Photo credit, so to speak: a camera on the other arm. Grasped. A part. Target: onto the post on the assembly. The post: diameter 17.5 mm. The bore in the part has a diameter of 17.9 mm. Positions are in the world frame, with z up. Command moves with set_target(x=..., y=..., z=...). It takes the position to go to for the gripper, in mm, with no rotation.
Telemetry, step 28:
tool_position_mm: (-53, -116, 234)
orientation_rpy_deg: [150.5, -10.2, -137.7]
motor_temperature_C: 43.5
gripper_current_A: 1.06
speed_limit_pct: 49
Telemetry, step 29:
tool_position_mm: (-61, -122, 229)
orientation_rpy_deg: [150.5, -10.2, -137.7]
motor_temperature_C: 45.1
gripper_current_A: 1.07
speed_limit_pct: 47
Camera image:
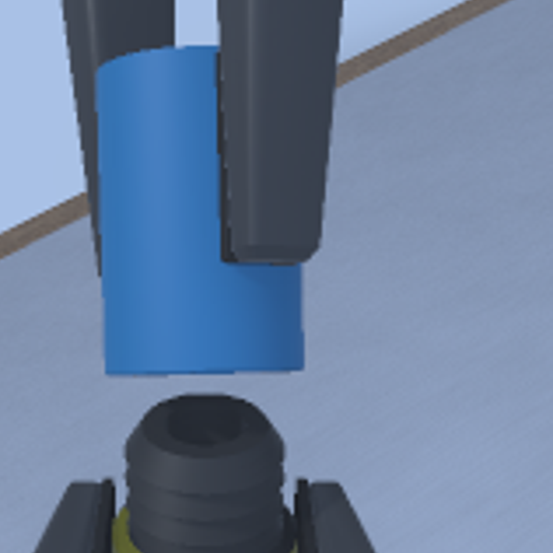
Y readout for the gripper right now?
-122
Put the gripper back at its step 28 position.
set_target(x=-53, y=-116, z=234)
